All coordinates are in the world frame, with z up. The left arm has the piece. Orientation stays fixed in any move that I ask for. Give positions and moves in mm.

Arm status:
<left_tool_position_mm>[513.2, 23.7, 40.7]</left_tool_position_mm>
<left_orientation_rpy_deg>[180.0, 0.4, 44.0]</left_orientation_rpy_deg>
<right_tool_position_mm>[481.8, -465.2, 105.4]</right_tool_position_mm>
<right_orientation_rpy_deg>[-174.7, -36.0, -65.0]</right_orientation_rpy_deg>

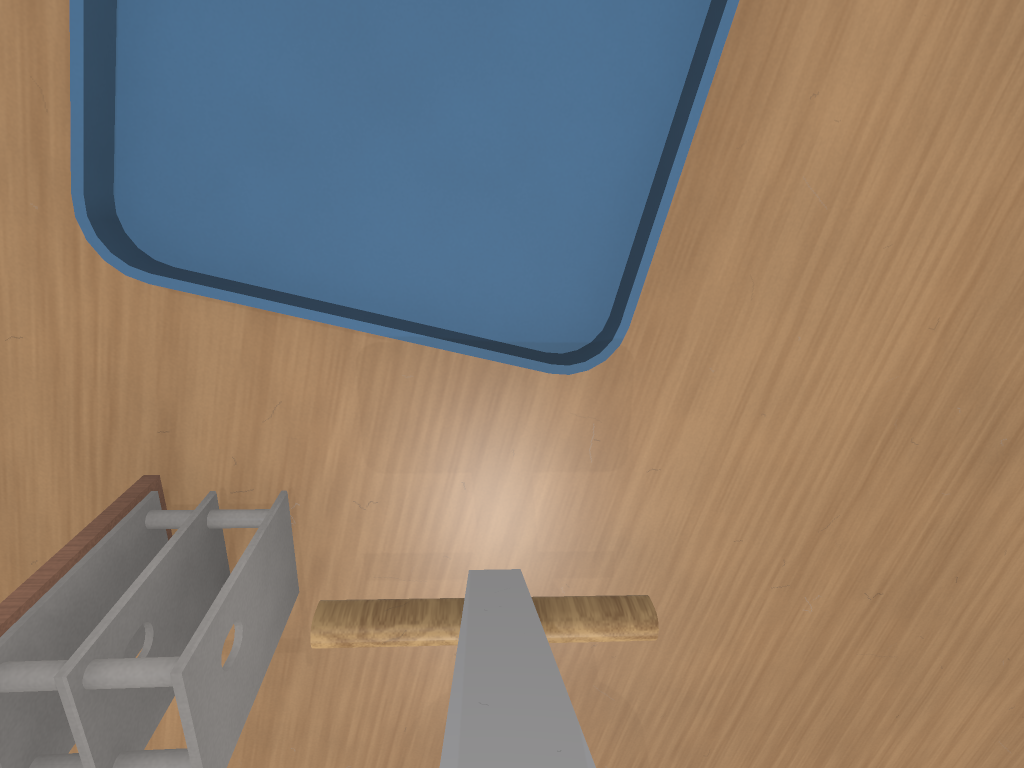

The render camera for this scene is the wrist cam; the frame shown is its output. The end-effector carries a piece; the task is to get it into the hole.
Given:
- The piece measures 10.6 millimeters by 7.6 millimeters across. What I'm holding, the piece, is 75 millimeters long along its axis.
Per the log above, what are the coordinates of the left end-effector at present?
[513.2, 23.7, 40.7]
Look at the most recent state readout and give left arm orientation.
[180.0, 0.4, 44.0]
